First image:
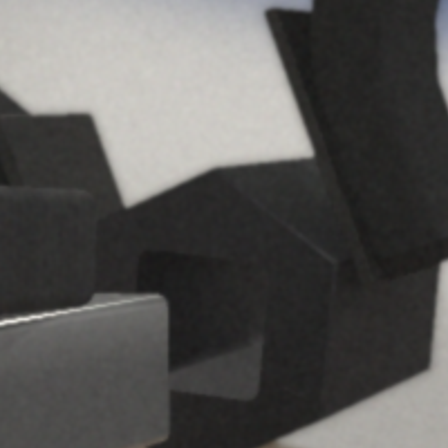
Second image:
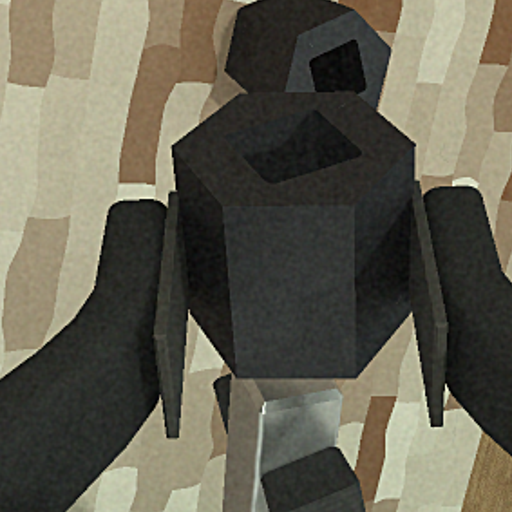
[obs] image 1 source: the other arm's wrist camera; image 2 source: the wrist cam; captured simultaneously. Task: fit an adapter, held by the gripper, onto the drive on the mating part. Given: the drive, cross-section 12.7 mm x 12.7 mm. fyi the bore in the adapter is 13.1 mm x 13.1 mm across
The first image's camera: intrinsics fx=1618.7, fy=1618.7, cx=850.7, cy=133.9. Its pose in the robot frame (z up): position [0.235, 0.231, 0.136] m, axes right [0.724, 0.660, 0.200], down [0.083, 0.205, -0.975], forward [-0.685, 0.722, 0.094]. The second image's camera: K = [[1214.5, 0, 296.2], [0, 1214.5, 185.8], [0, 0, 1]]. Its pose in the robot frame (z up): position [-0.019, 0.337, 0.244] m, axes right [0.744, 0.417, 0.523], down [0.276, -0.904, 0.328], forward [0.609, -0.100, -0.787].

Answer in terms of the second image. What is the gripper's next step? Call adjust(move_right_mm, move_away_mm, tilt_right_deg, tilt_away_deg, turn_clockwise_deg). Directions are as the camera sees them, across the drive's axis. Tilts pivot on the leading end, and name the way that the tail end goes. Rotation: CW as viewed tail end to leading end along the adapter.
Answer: adjust(-0.9, 1.8, 6, 4, 7)
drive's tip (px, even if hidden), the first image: (114, 364)
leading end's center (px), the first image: (198, 324)
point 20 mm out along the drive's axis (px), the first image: (252, 333)
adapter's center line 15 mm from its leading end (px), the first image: (273, 302)
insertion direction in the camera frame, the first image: [-0.25, 0.02, -0.97]
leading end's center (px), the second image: (300, 314)
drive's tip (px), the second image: (287, 371)
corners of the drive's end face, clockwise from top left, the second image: (239, 354), (308, 342), (336, 388), (264, 402)
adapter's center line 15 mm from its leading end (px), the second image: (296, 224)
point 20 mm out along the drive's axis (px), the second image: (299, 254)
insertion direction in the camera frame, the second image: [-0.08, 0.86, 0.50]
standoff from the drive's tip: 11.5 mm
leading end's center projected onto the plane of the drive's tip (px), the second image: (293, 380)
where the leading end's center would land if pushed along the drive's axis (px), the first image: (114, 341)
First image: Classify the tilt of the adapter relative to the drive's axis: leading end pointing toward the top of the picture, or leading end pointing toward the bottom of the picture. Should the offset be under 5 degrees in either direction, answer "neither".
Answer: neither
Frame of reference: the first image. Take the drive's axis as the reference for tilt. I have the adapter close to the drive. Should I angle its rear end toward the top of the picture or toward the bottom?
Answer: Bottom
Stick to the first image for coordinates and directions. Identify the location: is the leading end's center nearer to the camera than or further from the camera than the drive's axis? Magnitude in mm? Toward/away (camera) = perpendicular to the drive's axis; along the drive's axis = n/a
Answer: nearer, 0.5 mm
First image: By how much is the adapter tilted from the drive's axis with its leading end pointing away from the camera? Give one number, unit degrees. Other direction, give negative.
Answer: -7
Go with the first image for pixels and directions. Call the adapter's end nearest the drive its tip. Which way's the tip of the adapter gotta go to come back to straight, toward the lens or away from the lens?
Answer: Away
